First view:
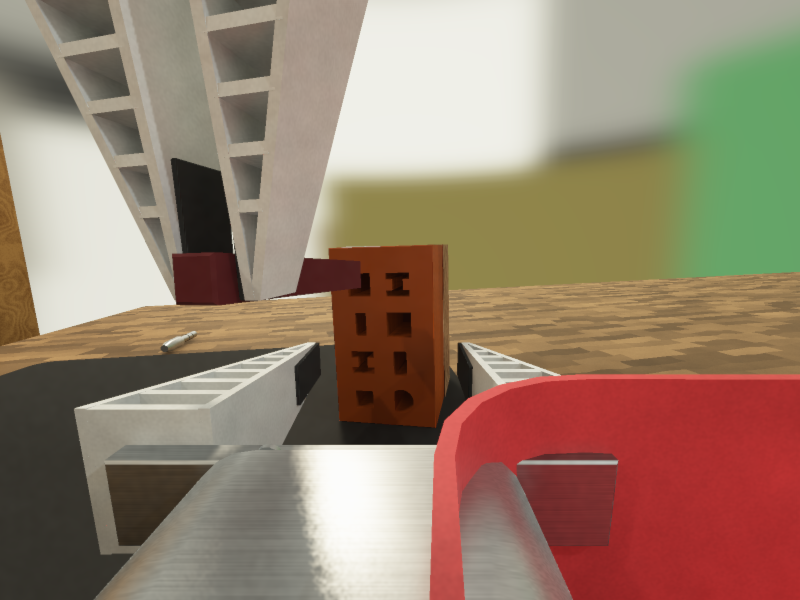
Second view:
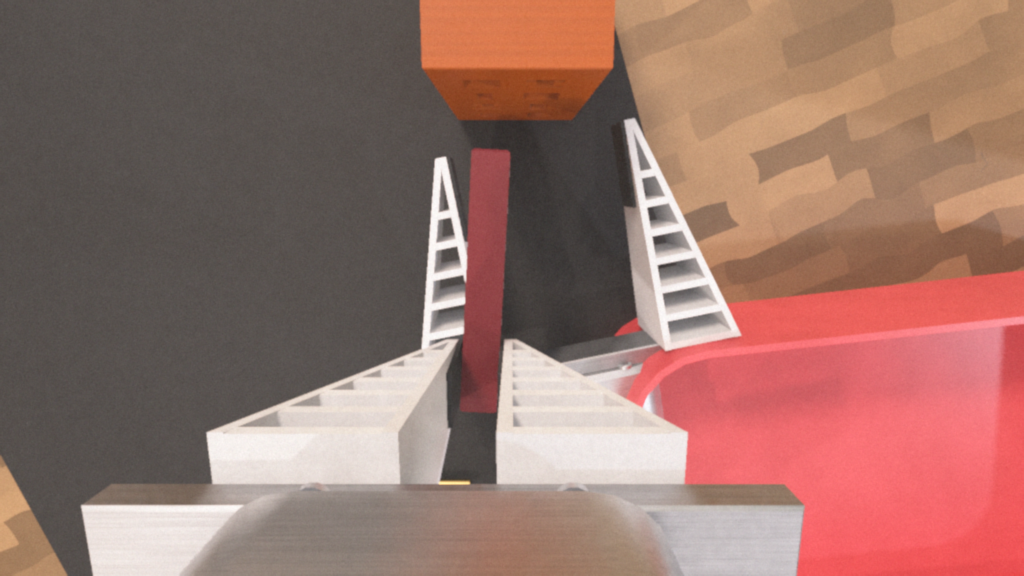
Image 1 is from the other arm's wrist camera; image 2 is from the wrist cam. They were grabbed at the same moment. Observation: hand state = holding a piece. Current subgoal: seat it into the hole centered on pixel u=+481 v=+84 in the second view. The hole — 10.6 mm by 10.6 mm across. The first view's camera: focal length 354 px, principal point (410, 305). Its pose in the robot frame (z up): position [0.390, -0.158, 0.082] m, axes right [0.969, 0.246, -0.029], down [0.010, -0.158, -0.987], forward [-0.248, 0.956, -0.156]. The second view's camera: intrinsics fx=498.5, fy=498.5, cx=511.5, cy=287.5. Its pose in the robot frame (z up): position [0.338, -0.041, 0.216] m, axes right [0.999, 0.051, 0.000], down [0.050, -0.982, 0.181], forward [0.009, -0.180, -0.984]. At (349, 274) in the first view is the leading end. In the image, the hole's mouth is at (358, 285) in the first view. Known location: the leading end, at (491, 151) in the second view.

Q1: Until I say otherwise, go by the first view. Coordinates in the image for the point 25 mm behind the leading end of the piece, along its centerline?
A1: (317, 275)
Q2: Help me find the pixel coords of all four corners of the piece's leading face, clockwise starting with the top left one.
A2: (338, 263), (359, 263), (359, 285), (339, 286)
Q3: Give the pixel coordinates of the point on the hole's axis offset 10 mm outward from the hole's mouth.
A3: (350, 287)
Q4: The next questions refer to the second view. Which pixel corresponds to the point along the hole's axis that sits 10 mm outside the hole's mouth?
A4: (481, 121)
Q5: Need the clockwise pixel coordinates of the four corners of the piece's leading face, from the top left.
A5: (474, 148), (507, 150), (507, 155), (476, 153)
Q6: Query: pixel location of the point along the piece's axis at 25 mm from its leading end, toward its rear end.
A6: (487, 242)
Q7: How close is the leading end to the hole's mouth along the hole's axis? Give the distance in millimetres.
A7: 19.0 mm
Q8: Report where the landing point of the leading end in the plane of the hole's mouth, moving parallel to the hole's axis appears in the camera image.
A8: (491, 79)
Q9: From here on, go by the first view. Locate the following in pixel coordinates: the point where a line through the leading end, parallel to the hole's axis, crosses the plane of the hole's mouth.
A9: (364, 271)
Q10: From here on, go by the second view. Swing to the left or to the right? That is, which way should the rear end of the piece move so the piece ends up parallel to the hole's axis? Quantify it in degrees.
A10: Right, 3°
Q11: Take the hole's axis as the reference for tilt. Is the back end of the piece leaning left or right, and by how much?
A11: Left, 3°
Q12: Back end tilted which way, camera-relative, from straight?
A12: Toward the camera.
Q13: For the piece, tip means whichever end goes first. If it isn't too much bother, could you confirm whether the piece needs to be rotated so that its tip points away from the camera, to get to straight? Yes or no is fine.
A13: No
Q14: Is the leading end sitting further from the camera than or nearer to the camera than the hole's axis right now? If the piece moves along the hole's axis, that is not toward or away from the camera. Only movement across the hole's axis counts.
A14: Nearer
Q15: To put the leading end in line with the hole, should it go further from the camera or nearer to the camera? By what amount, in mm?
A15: Further, 6.2 mm
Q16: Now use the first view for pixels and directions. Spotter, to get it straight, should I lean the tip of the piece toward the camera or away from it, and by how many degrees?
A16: Away from the camera, 2°
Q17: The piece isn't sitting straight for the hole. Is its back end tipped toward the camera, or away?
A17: Away
